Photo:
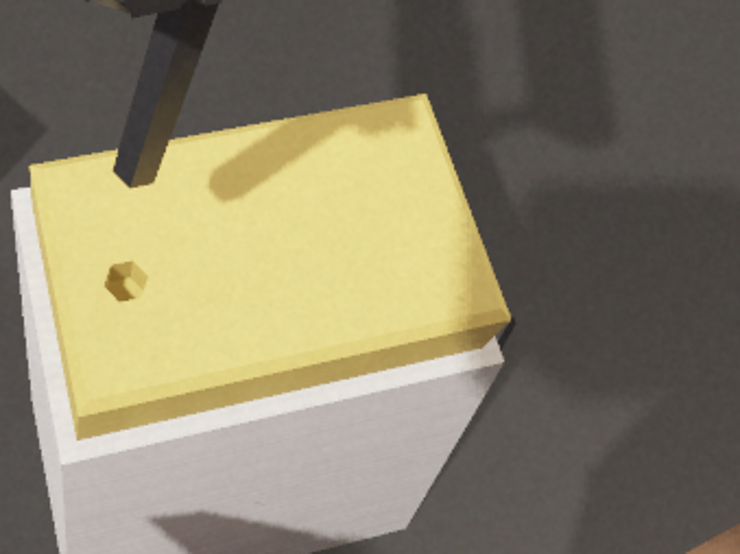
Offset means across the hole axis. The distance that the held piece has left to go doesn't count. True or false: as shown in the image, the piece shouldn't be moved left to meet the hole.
True
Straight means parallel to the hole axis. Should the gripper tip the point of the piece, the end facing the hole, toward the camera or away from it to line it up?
Away from it
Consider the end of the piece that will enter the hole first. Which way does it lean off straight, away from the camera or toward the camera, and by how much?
Toward the camera, 2°
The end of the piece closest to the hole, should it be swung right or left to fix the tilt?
It should be swung right.
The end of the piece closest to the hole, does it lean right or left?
It leans left.
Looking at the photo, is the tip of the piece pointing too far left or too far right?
It's pointing too far left.
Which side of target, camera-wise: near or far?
Far.
